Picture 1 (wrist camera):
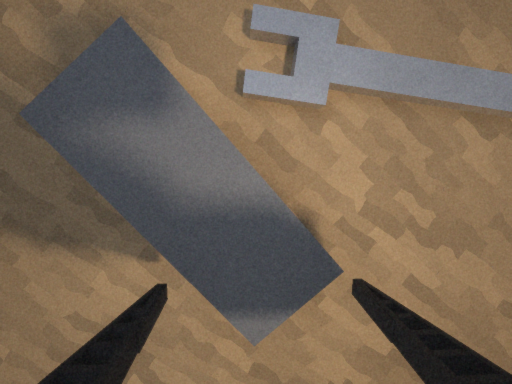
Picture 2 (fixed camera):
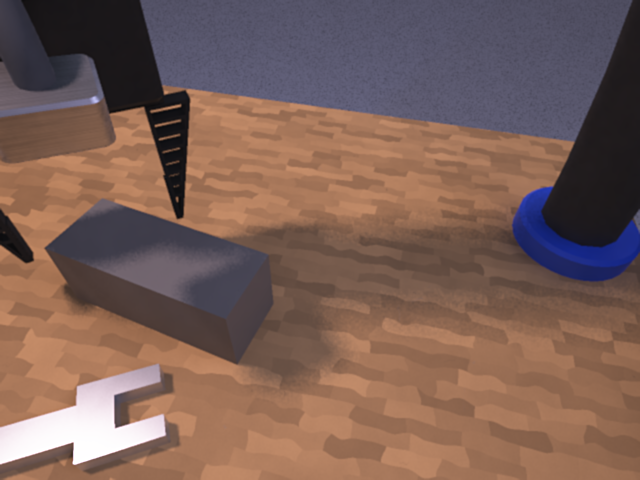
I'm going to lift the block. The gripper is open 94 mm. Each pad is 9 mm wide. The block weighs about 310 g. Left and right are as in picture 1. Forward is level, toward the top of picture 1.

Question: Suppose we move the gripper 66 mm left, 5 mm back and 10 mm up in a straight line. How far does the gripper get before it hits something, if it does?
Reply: About 34 mm
